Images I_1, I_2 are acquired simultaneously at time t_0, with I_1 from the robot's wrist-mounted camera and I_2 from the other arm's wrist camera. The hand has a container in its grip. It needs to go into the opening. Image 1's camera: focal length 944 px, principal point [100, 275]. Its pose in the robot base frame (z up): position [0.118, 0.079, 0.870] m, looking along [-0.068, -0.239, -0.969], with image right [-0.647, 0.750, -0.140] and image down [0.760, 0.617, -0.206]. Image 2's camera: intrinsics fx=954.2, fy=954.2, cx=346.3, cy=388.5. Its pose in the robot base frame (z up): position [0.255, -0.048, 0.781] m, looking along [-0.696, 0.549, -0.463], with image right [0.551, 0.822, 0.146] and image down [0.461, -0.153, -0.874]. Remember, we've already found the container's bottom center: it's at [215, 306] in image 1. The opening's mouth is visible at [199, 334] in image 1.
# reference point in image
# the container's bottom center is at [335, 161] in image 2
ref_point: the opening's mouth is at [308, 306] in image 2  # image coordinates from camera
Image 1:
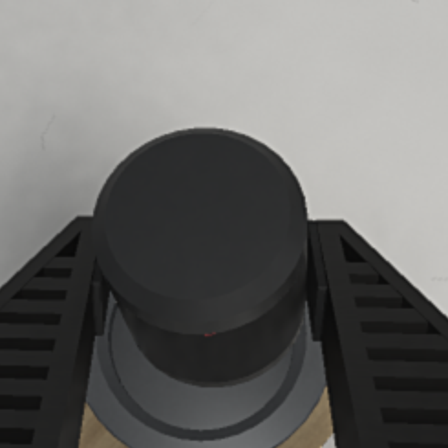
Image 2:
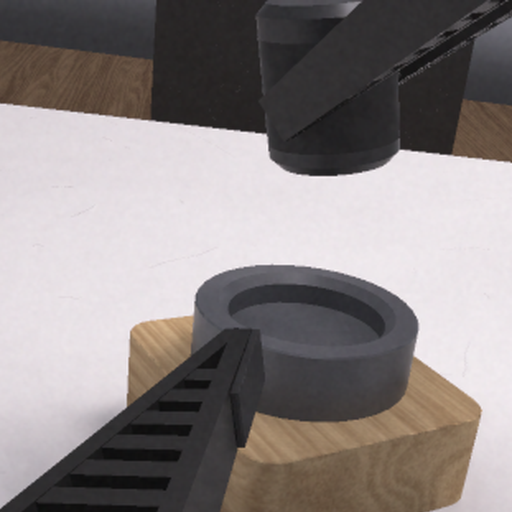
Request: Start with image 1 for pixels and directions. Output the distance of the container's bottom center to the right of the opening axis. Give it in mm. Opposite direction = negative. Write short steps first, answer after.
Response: Bottom at [215, 306], opening at [199, 334]
Gap along the axis ≈ 30.5 mm
Pushed straight in, it lands at [219, 336]
Its miss has a component of 19.5 px to the right
Scale that way ≈ 5.64 px/mm
Offset = 19.5 / 5.64 = 3.5 mm
Answer: 3.5
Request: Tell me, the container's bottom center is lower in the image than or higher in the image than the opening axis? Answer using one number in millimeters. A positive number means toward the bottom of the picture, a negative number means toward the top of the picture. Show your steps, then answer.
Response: Bottom at [215, 306], opening at [199, 334]
Gap along the axis ≈ 30.5 mm
Pushed straight in, it lands at [219, 336]
Its miss has a component of 2.2 px toward the bottom of the picture
Scale that way ≈ 5.58 px/mm
Offset = 2.2 / 5.58 = 0.4 mm
Answer: 0.4
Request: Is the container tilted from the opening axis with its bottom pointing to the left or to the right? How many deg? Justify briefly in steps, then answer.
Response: Bottom at [215, 306]
30 mm back along its center line: [196, 214]
If it were straight, that would be at [209, 260]
The difference has a component of 12.8 px to the left
At about 8.58 px/mm, that's 12.8 / 8.58 = 1.5 mm
Its back end leans asin(1.5 / 30) = 3° that way, so its bottom points to the right
Answer: Right, 3 deg
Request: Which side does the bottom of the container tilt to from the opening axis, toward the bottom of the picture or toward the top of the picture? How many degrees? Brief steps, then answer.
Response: Bottom at [215, 306]
30 mm back along its center line: [196, 214]
If it were straight, that would be at [209, 260]
The difference has a component of 48.5 px toward the top of the picture
At about 8.31 px/mm, that's 48.5 / 8.31 = 5.8 mm
Its back end leans asin(5.8 / 30) = 11° that way, so its bottom points toward the bottom of the picture
Answer: Down, 11 deg
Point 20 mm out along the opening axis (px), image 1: [194, 315]
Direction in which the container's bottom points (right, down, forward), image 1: [0.19, 0.39, 0.90]
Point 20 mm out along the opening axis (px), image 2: [321, 215]
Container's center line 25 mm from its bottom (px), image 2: [326, 28]
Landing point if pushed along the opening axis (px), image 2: [315, 301]
